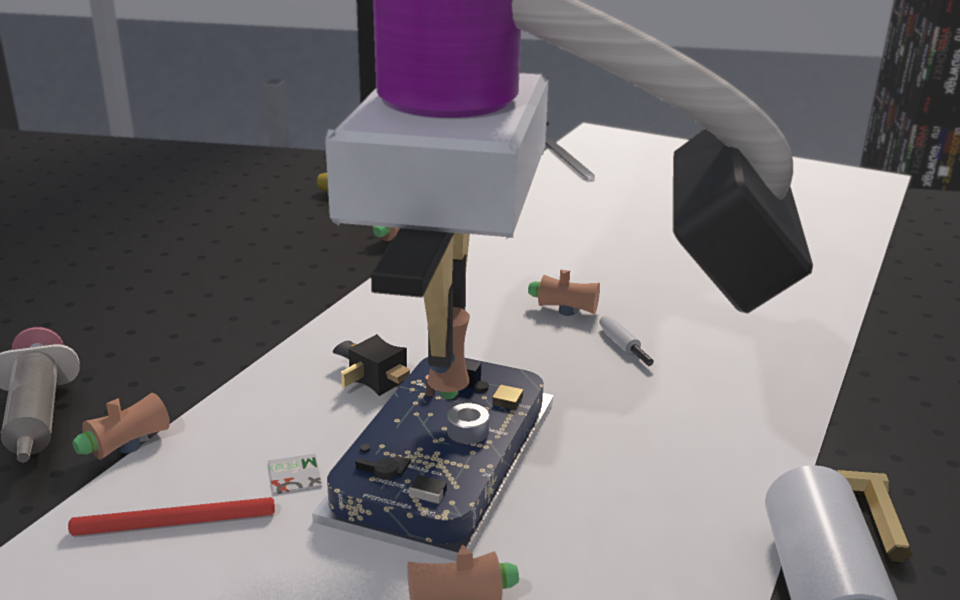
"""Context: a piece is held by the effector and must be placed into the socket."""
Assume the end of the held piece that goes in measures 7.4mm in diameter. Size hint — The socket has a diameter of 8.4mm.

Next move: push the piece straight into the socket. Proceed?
Not yet. Move the piece 7.1 mm right and 7.9 mm toward the camera. Then guide it straight in.
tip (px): [448, 395]
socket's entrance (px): [468, 414]
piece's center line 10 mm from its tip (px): [448, 371]
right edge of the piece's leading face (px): [455, 395]
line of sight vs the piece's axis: 56.8 deg
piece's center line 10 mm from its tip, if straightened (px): [448, 371]
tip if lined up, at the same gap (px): [468, 408]
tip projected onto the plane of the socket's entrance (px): [448, 401]
